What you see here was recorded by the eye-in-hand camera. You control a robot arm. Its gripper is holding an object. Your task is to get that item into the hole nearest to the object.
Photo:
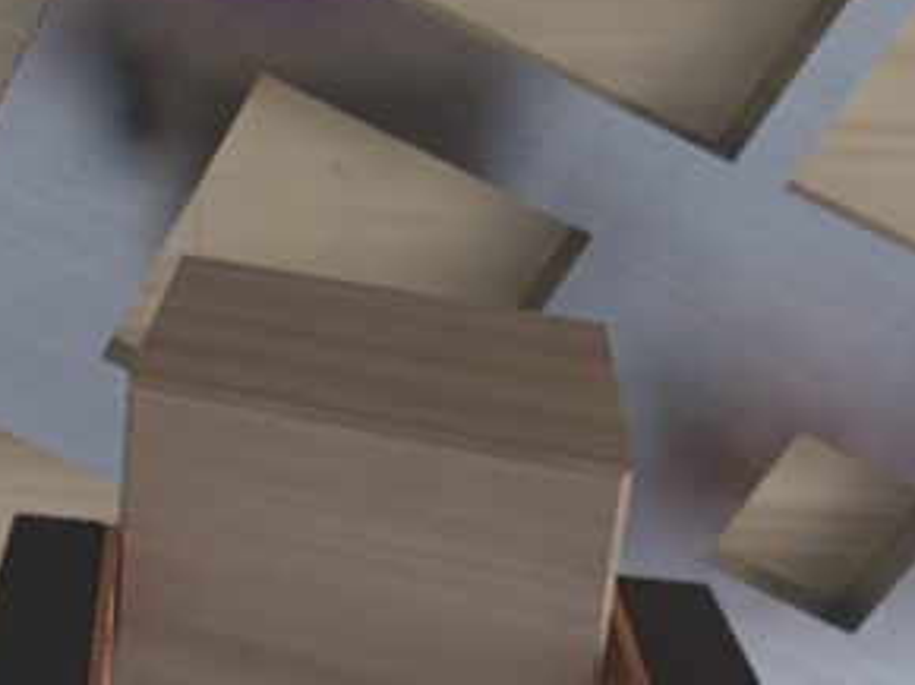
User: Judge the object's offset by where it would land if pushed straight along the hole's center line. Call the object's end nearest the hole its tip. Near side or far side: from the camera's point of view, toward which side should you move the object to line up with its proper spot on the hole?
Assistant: Near side
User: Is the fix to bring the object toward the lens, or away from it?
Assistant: Toward the lens, 3.1 mm.
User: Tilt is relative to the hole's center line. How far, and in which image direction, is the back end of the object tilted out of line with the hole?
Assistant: 8.5° to the left
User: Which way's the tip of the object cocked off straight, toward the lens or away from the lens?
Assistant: Away
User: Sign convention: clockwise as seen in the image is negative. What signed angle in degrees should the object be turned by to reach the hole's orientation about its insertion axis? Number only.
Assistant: -23.5
